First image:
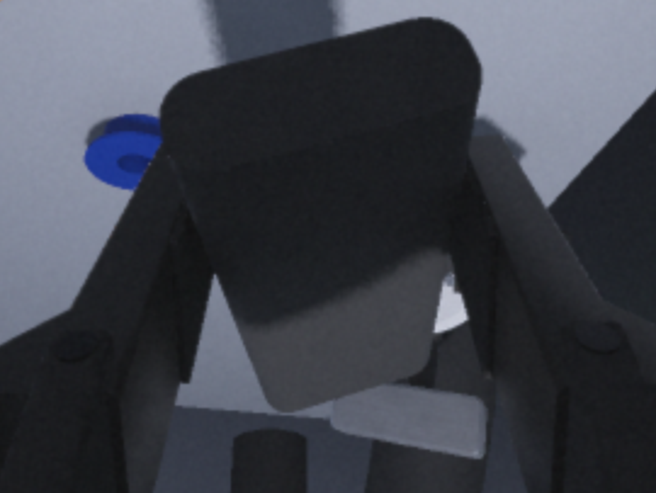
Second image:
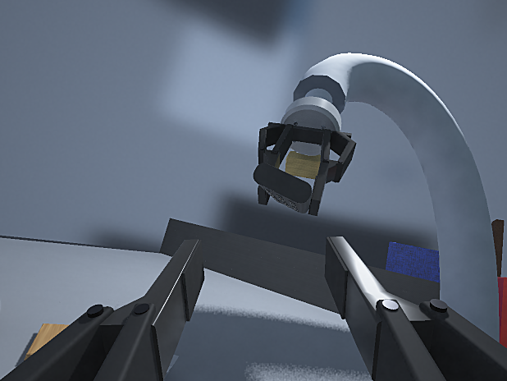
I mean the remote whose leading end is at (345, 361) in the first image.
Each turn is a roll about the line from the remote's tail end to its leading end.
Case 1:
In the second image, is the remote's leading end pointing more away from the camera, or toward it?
toward
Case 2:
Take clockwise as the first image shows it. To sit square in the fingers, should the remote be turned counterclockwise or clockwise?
clockwise
